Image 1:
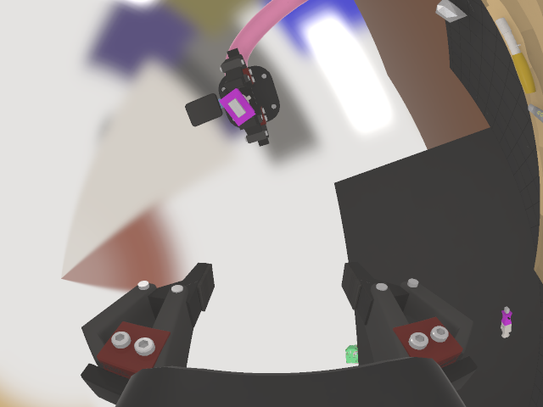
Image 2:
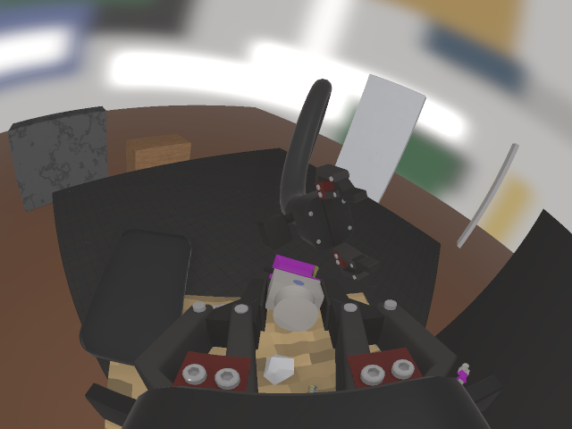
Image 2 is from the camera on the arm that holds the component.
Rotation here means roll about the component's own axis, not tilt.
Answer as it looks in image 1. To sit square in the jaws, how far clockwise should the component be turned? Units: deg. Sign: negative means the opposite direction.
17
